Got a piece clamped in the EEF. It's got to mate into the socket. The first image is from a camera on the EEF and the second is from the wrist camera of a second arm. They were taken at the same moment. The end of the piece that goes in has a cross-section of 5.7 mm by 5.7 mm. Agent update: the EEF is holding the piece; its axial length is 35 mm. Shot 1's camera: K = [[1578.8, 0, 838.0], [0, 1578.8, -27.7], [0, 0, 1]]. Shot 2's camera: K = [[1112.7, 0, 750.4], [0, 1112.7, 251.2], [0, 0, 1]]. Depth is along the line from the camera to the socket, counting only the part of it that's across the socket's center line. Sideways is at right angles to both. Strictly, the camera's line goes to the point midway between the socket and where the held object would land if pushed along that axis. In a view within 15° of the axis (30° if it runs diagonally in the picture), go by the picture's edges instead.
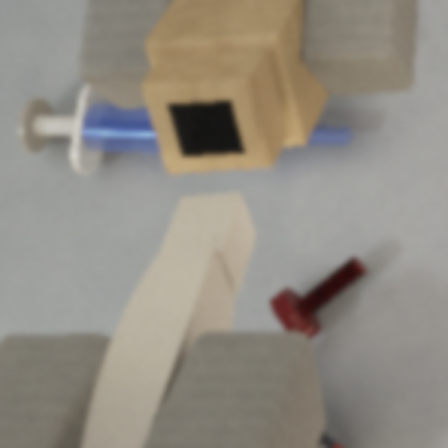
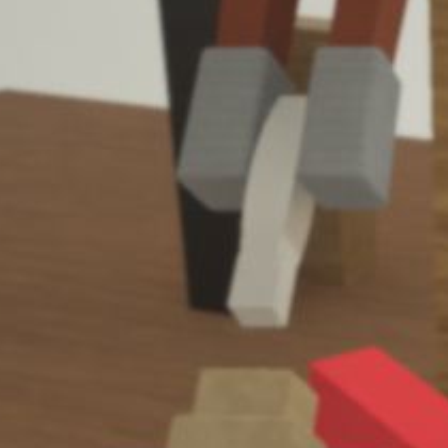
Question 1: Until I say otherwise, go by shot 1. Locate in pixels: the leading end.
[219, 215]
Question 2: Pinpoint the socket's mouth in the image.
[206, 129]
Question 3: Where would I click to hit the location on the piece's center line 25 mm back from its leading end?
[147, 422]
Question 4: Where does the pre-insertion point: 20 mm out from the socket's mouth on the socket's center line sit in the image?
[136, 250]
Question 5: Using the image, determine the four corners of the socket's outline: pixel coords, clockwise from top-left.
[167, 104], [230, 100], [244, 153], [182, 157]
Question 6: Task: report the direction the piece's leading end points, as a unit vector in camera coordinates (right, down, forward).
[-0.08, -0.57, 0.82]
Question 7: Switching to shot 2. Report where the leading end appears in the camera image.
[257, 316]
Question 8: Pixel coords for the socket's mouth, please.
[262, 381]
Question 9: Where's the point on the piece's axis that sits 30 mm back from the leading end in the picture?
[294, 133]
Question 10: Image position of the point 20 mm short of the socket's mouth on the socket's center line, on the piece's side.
[287, 235]
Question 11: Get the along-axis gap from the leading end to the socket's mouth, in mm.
9.9 mm
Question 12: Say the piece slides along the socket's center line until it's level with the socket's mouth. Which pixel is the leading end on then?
[244, 389]
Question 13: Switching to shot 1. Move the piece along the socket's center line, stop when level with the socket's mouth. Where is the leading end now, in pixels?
[249, 157]
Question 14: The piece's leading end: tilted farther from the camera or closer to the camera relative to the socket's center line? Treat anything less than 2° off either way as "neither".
closer
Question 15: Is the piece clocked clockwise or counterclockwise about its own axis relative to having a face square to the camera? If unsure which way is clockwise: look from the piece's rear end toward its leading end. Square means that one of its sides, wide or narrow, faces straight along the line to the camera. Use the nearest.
counterclockwise
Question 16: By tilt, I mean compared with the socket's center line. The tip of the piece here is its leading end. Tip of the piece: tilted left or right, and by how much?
Left by 6°
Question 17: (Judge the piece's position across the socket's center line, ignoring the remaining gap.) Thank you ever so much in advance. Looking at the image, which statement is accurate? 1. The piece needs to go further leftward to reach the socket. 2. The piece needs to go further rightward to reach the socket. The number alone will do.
1
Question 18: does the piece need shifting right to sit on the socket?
no
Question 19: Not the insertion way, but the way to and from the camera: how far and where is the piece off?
1.0 mm too far from the camera
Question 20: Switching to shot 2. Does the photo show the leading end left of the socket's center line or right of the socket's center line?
left
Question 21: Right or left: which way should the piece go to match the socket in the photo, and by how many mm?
Right, 1.9 mm
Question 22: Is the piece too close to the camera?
No.
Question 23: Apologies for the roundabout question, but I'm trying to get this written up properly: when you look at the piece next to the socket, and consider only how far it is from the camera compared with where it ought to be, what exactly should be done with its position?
Move it closer to the camera
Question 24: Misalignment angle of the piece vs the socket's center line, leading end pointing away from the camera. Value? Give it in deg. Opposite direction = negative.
-8
